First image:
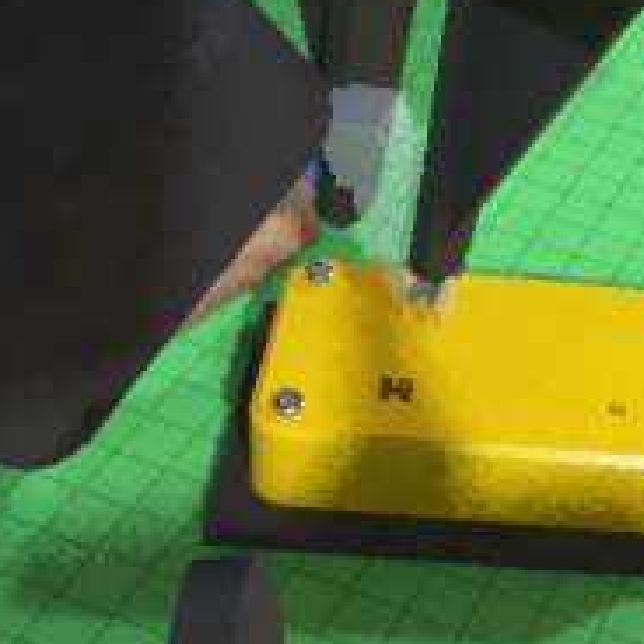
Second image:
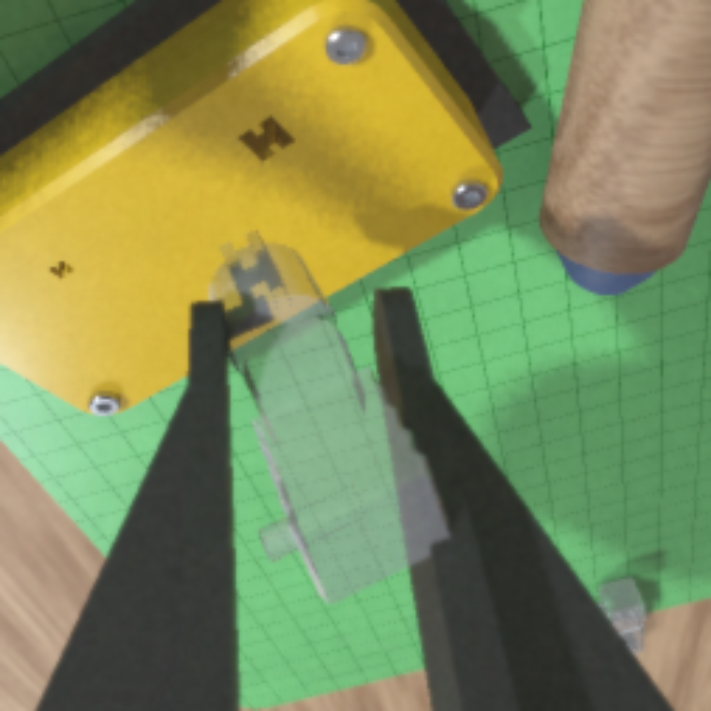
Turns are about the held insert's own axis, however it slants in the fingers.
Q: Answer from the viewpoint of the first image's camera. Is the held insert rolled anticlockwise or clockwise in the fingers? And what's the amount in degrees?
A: Anticlockwise, 16°
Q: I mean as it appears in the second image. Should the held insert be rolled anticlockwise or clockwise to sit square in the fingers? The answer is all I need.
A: Clockwise
